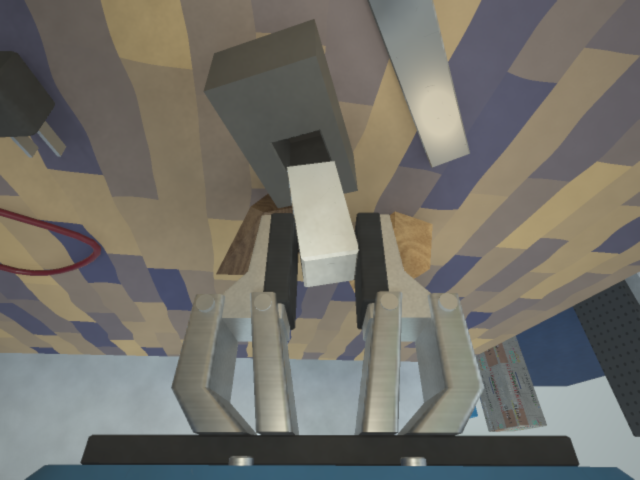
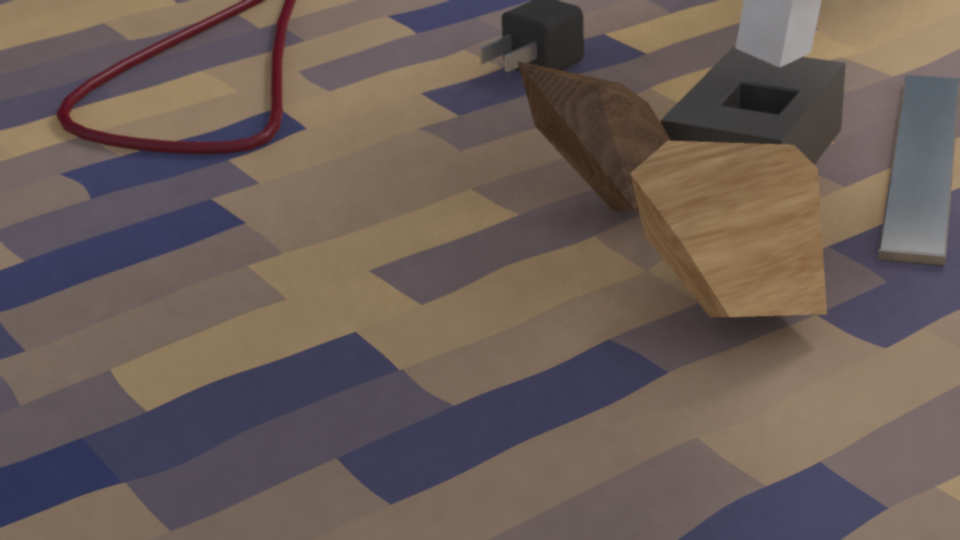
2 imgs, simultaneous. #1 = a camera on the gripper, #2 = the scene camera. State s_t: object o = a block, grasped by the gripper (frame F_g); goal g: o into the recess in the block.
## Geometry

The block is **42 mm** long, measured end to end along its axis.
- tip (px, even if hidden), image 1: (311, 180)
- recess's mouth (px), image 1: (303, 156)
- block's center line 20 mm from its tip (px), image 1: (319, 219)
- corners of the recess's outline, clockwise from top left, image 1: (271, 143), (319, 131), (332, 167), (289, 177)
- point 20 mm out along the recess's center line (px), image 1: (303, 192)
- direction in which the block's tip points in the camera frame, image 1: [-0.16, -0.79, 0.59]
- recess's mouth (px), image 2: (759, 97)
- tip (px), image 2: (772, 52)
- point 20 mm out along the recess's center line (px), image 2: (761, 40)
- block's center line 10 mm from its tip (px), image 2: (778, 24)
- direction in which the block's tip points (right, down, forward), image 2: [-0.08, 0.83, 0.55]
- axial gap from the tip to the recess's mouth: 15.8 mm
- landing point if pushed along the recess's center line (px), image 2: (770, 97)
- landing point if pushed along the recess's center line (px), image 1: (310, 152)
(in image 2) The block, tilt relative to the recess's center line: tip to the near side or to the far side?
far side
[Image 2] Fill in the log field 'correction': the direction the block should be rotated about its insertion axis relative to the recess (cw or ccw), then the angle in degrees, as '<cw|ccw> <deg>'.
ccw 16
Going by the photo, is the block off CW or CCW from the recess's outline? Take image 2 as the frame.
It's off 16° CW.
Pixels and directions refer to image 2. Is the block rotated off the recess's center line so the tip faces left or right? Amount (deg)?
left, 8°
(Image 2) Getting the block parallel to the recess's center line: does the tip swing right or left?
right
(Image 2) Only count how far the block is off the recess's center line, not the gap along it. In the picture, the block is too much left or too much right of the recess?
Too much right
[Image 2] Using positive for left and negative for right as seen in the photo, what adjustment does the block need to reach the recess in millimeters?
+3.8 mm
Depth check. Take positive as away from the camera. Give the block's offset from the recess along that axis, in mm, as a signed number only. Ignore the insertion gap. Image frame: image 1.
-2.2
